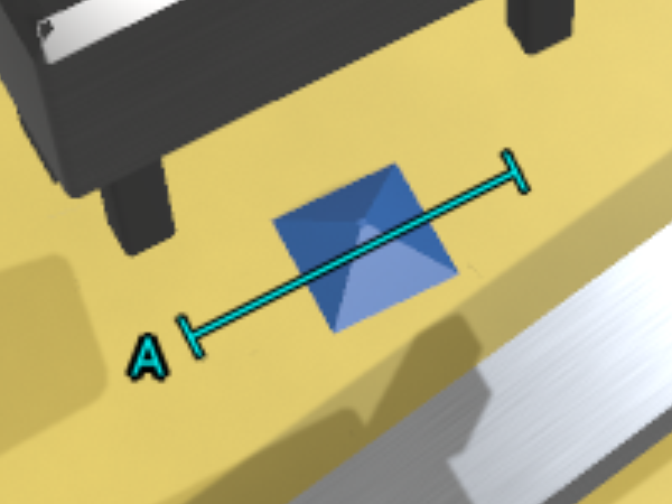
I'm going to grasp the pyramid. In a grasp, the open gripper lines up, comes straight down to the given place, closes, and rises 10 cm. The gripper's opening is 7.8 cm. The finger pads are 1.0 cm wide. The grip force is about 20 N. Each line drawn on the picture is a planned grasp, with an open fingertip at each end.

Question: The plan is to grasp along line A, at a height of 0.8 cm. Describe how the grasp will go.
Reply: It slips out of the fingers as they lift.
